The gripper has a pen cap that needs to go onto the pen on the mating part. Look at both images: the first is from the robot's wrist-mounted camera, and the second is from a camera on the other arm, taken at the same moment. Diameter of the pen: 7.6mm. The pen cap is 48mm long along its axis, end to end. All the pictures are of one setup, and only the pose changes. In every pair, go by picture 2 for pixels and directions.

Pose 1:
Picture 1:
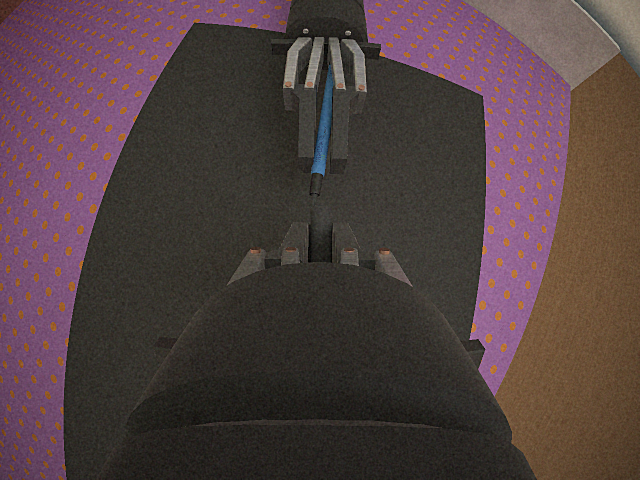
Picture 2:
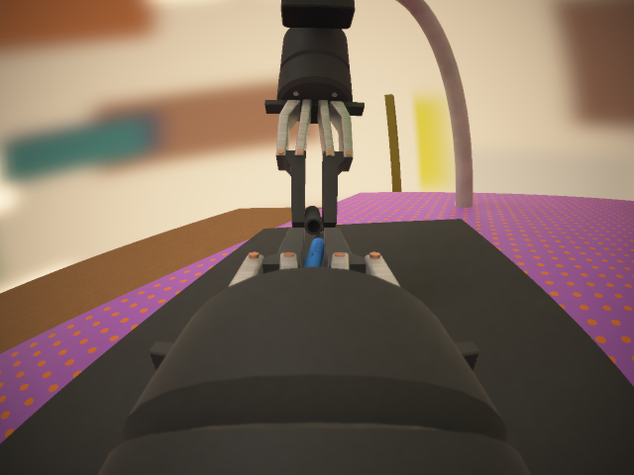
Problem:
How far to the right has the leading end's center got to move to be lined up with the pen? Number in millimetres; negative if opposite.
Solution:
+7
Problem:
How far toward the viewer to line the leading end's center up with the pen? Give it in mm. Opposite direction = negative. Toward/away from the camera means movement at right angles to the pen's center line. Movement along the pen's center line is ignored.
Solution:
-3
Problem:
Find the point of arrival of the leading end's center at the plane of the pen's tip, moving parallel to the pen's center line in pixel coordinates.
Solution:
(313, 226)
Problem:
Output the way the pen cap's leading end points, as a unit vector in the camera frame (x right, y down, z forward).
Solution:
[0.03, 0.28, -0.96]

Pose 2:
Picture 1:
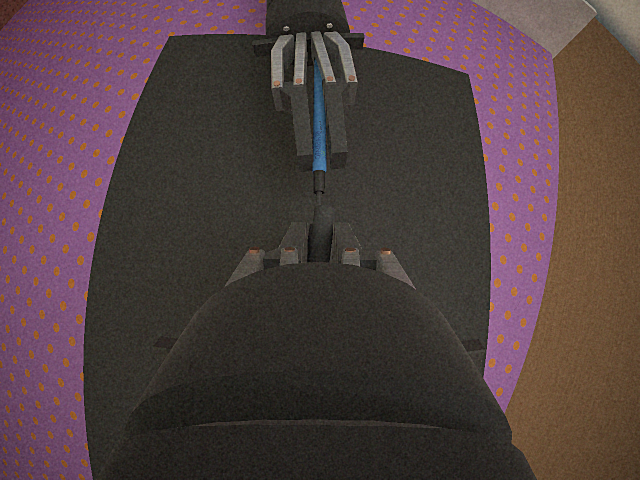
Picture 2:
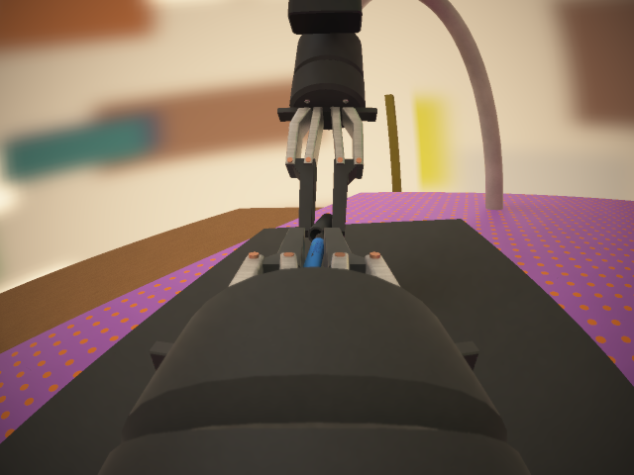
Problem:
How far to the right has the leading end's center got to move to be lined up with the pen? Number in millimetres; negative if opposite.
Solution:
+3
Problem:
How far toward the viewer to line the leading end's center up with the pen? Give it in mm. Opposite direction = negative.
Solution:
+2
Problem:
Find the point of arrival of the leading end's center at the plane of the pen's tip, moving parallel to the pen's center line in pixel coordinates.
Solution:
(316, 235)
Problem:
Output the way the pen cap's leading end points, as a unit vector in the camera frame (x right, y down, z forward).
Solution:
[-0.21, 0.27, -0.94]

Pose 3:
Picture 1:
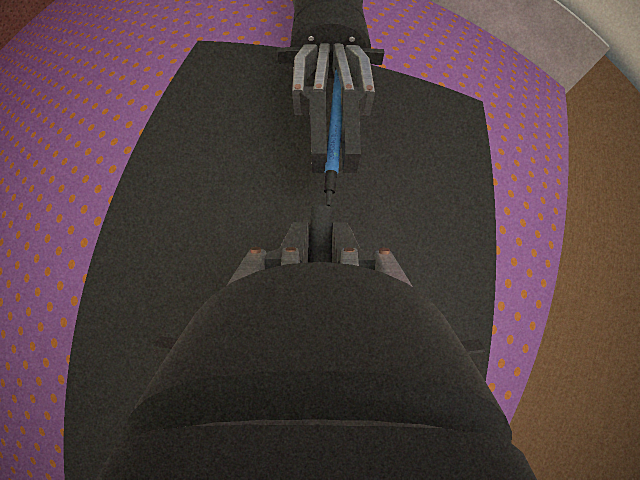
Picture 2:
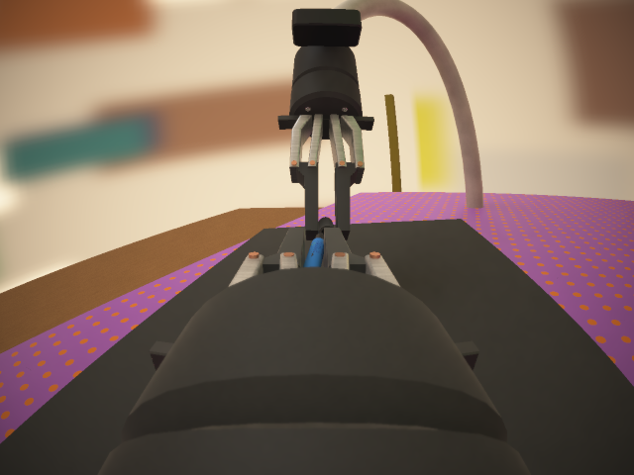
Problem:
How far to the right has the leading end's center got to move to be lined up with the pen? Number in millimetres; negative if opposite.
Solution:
-4
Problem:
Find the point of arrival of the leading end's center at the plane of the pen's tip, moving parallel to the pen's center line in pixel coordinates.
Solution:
(327, 234)
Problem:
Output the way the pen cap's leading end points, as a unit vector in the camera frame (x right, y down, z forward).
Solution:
[-0.01, 0.18, -0.98]

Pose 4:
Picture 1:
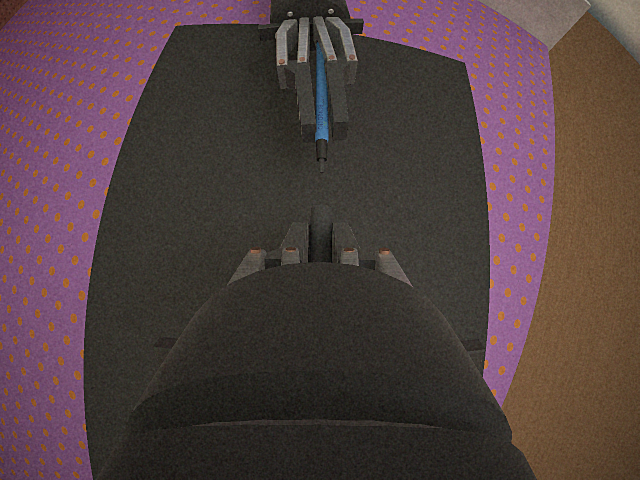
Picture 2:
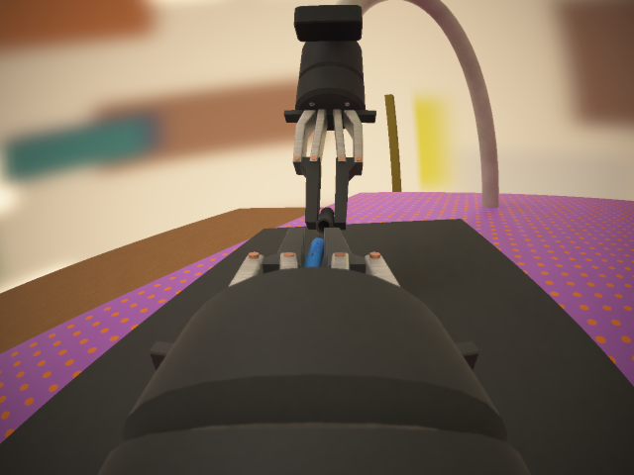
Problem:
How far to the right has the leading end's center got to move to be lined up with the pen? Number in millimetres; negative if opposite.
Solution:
0
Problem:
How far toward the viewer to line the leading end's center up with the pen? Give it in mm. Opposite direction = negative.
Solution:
0
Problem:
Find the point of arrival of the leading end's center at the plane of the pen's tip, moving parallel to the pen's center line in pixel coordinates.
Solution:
(321, 234)
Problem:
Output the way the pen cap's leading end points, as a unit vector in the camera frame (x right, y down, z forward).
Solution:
[-0.10, 0.27, -0.96]

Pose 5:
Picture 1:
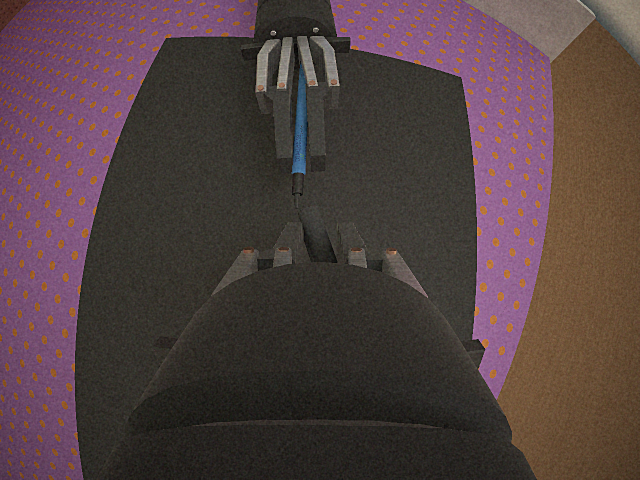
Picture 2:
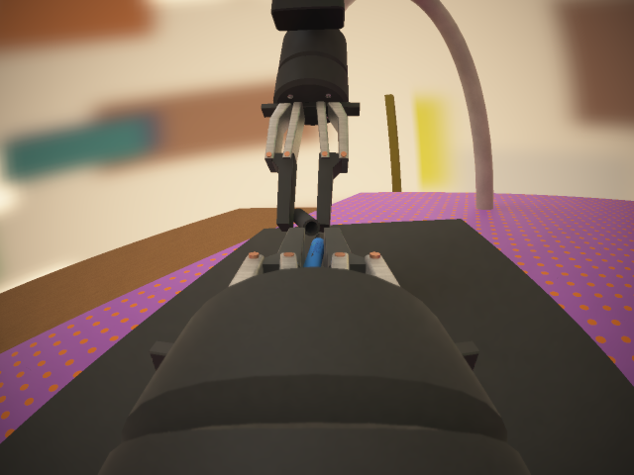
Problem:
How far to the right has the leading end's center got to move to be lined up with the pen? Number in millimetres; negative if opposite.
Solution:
+8
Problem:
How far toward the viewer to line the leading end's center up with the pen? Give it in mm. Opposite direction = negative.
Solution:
-2
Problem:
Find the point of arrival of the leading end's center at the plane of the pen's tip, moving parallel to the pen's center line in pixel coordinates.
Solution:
(311, 228)
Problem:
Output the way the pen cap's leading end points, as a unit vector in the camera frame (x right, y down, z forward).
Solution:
[0.26, 0.24, -0.94]

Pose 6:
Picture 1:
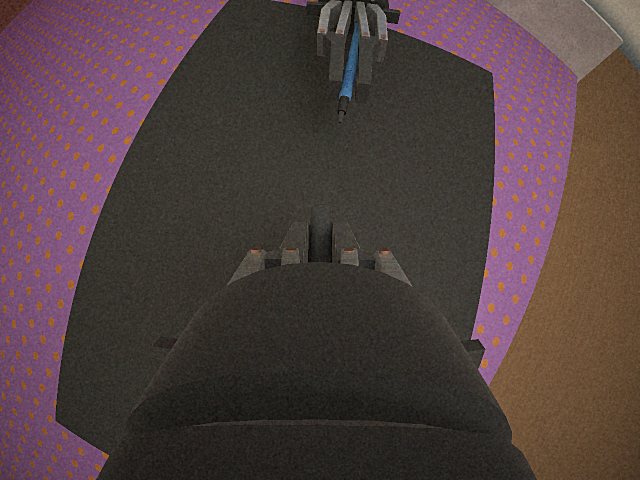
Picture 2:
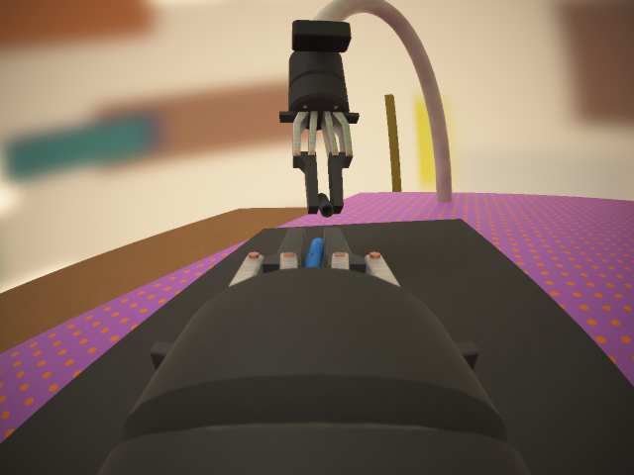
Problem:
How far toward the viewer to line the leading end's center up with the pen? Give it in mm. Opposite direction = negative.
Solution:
-3
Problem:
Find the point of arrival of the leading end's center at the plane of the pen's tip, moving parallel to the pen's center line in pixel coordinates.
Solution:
(321, 229)
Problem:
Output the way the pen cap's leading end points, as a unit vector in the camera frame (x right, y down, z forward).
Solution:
[0.09, 0.35, -0.93]
